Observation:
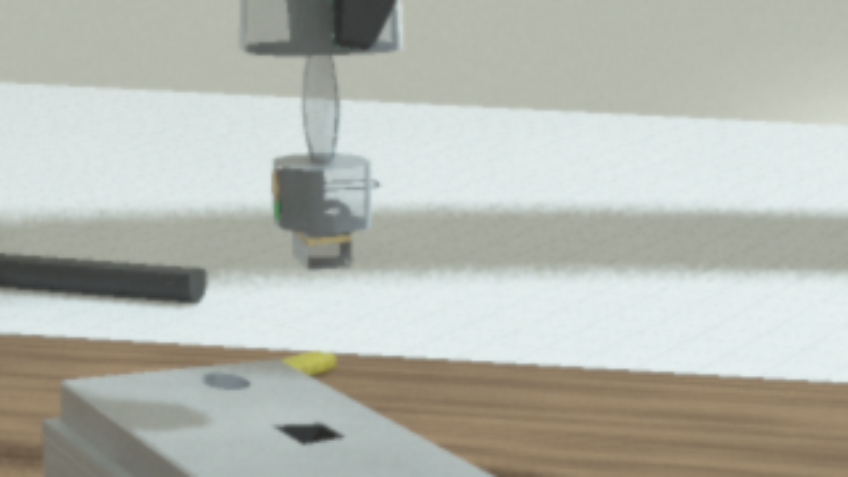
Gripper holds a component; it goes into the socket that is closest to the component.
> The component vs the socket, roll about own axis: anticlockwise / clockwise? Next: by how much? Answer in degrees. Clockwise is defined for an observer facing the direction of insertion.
Clockwise, 11°
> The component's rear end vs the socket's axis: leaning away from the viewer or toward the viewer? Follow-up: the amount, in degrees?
0°
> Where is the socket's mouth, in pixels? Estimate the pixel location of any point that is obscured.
(310, 432)
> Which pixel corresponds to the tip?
(322, 263)
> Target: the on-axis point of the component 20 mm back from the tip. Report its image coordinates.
(321, 139)
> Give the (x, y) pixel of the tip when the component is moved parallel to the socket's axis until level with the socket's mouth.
(324, 432)
